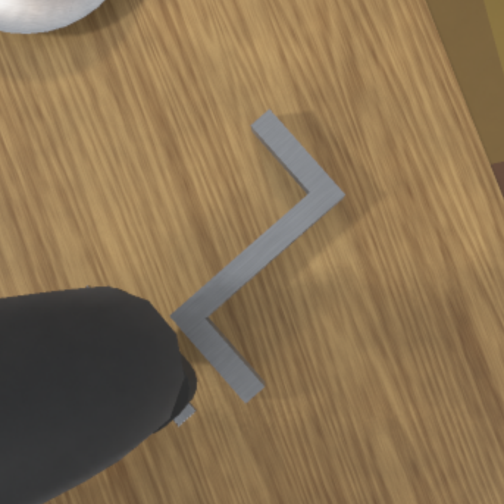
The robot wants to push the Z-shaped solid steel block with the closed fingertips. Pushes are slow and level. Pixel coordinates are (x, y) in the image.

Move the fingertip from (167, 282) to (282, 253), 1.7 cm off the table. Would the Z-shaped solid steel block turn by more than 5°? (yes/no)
yes
